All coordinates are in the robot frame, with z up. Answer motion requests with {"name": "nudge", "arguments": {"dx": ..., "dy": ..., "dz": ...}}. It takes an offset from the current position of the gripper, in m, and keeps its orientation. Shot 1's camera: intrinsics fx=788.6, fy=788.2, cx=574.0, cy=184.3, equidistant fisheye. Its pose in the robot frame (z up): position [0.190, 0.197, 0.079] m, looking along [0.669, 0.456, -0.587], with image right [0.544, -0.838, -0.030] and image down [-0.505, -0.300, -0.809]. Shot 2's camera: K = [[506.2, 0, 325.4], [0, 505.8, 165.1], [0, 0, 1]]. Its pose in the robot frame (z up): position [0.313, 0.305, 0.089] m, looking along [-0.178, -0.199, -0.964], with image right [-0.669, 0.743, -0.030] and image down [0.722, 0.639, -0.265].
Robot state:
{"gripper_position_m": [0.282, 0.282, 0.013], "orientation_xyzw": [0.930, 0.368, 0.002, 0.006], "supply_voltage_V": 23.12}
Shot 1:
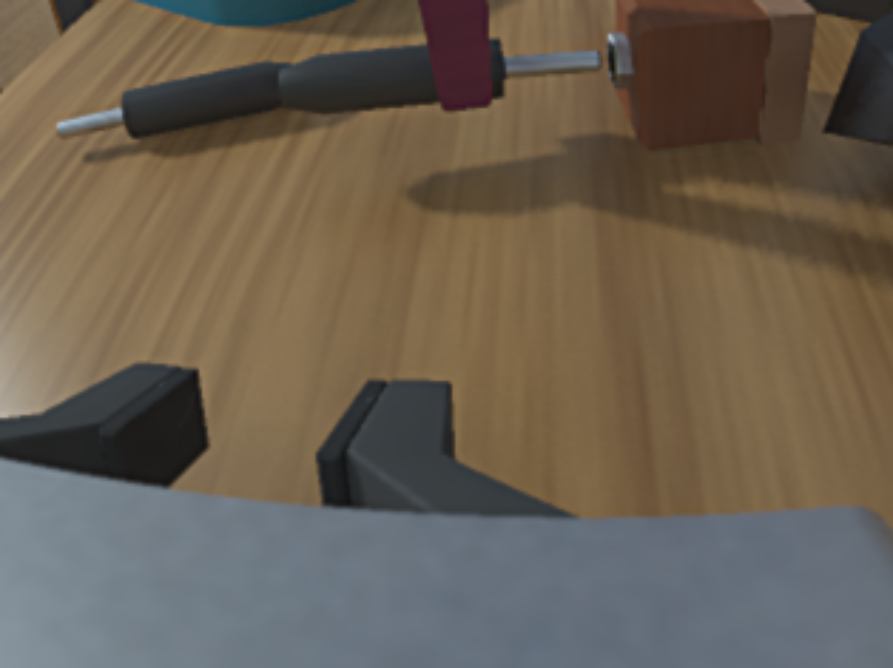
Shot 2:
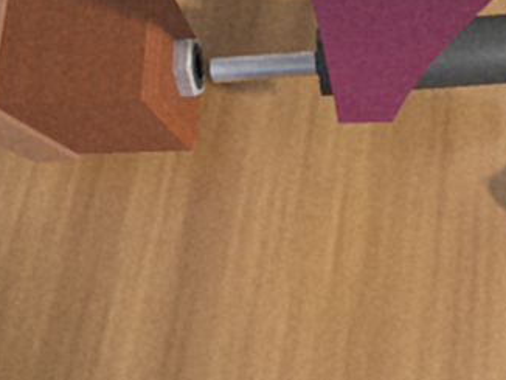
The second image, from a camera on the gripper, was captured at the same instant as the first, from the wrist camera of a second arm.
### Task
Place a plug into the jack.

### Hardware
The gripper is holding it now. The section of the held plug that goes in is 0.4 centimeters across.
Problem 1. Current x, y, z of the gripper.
[0.282, 0.282, 0.013]

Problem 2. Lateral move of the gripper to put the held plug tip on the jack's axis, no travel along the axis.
{"name": "nudge", "arguments": {"dx": -0.001, "dy": -0.001, "dz": 0.000}}
